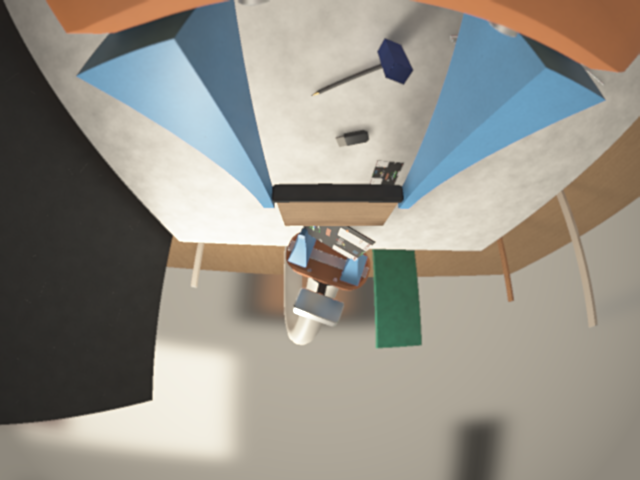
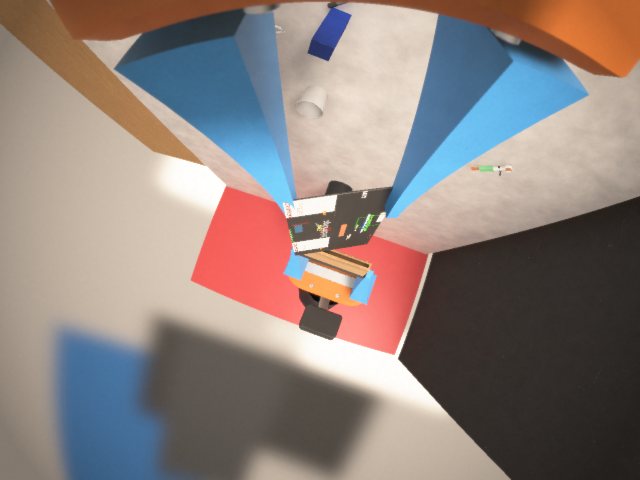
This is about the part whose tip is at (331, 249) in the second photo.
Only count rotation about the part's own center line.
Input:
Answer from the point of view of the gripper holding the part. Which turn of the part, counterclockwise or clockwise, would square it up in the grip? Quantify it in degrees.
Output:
10° clockwise
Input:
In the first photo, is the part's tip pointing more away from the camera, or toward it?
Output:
Toward
